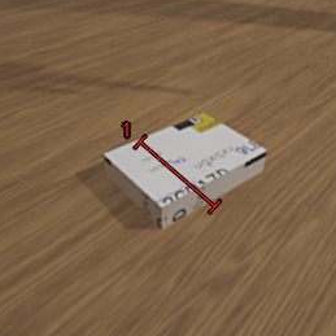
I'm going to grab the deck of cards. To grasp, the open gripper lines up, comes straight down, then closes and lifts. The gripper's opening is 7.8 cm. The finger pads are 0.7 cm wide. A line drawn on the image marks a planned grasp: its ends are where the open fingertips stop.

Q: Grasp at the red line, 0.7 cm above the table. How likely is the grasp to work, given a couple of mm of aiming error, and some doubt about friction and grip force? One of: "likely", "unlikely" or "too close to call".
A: likely
